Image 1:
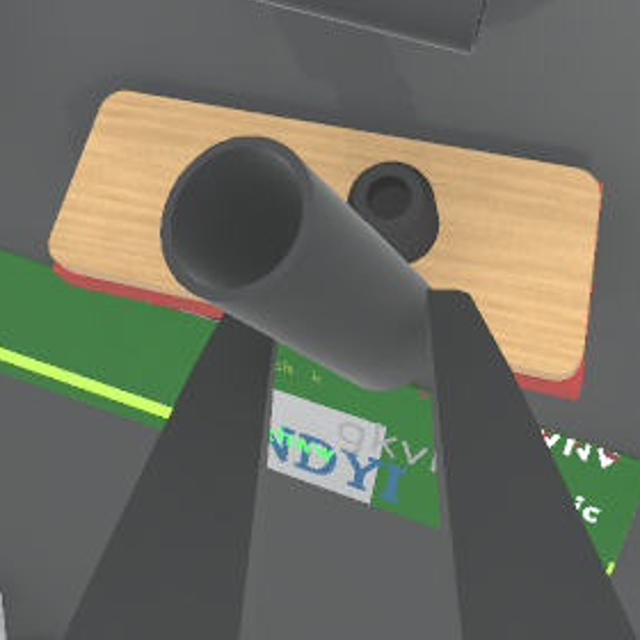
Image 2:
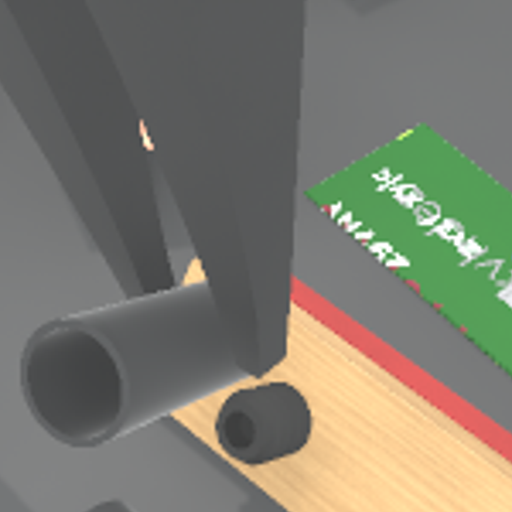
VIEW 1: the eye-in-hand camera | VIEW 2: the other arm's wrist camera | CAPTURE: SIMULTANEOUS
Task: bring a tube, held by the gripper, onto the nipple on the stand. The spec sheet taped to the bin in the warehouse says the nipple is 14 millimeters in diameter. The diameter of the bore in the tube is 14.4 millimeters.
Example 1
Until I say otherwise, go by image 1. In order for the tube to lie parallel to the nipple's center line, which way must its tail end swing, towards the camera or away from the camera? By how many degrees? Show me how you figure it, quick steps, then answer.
Leading end at (383, 325)
30 mm back along its center line: (304, 266)
If it were straight, that would be at (354, 265)
The difference has a component of 19.3 px away from the camera
At about 8.74 px/mm, that's 19.3 / 8.74 = 2.2 mm
Its tail end leans asin(2.2 / 30) = 4° that way, so its leading end points towards the camera
Answer: 4° towards
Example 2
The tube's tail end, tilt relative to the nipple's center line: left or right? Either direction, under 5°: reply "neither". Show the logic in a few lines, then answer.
Leading end at (383, 325)
30 mm back along its center line: (304, 266)
If it were straight, that would be at (354, 265)
The difference has a component of 47.5 px left
At about 8.87 px/mm, that's 47.5 / 8.87 = 5.4 mm
Its tail end leans asin(5.4 / 30) = 10° that way, so its leading end points right
Answer: Left
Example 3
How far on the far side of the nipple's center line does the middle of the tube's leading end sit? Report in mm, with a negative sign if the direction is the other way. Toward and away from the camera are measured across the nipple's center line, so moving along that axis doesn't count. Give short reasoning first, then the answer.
Image 1: leading end at (383, 325), nipple at (388, 197)
Image 2: leading end at (241, 324), nipple at (239, 430)
Let g be the gap along the axis, d the offset away from image 1's camera, and s the offset to the right in image 1
s ≈ -7.4 mm
In image 1 it looks -16.1 mm out along the axis: 0.34 g + 0.94 d + 0.06 s = -16.1
In image 2 it looks -5.0 mm out along the axis: 0.63 g + 0.18 d + 0.76 s = -5.0
Solving: g = 6.4 mm, d = -19.0 mm
Answer: -19.0
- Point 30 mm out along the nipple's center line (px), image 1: (363, 119)
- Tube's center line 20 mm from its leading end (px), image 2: (182, 345)
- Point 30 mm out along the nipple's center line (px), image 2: (124, 461)
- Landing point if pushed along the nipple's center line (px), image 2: (264, 321)
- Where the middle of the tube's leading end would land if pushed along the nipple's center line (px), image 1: (388, 335)
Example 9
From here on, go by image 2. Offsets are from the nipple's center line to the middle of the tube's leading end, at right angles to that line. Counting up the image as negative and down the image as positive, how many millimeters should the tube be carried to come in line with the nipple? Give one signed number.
+17.5 mm
